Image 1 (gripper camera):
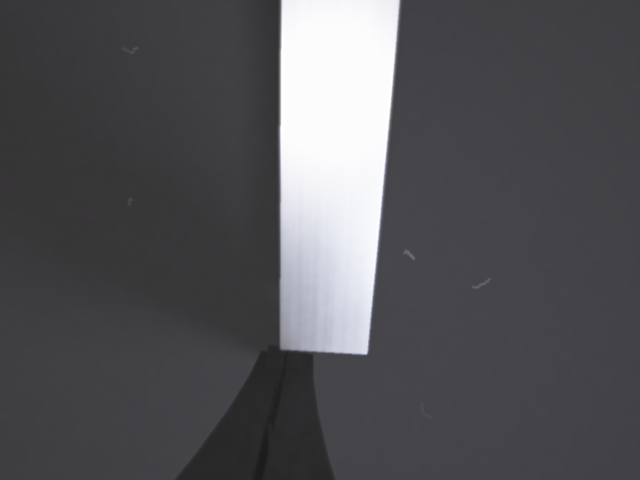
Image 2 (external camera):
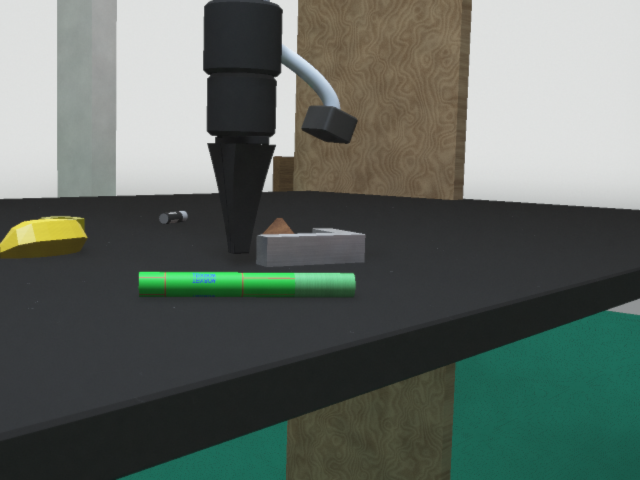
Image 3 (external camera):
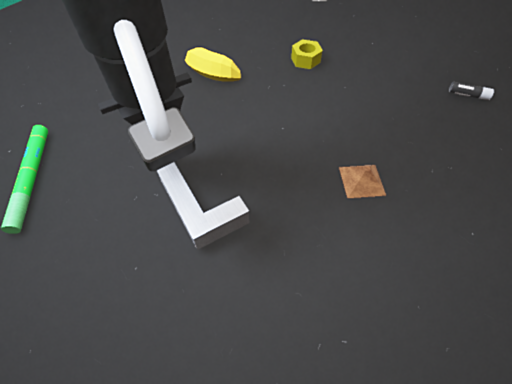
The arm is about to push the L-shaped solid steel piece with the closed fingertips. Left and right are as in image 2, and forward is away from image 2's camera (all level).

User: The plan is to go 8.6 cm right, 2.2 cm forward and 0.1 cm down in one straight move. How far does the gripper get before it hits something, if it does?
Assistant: About 0.9 cm
